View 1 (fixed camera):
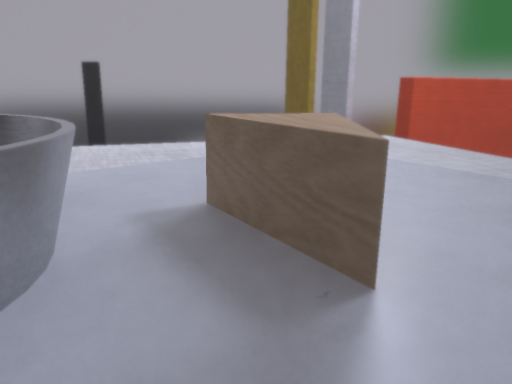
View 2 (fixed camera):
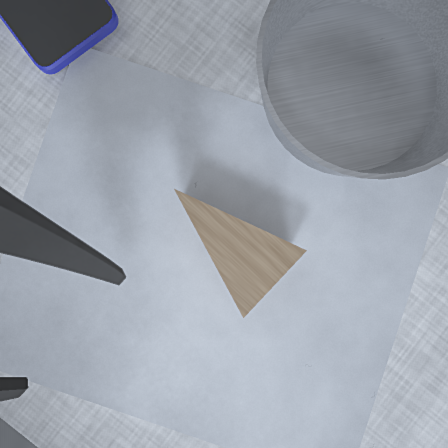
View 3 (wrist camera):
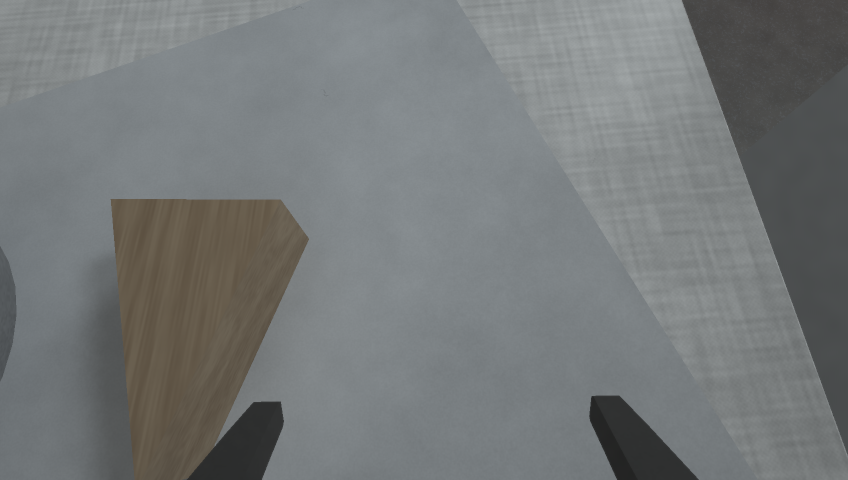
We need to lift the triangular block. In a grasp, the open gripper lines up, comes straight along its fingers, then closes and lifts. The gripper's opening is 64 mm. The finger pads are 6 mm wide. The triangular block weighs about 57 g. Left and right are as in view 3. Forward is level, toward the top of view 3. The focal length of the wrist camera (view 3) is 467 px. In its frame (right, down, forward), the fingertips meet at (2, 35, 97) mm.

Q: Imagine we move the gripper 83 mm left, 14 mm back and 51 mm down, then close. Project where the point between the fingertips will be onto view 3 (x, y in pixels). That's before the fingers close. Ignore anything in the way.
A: (162, 457)

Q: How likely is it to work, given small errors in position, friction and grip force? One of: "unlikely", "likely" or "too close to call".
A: likely

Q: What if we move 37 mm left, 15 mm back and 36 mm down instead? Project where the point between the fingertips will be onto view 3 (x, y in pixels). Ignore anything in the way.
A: (299, 471)

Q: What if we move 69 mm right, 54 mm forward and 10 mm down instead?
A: (695, 192)

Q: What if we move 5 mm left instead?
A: (411, 408)
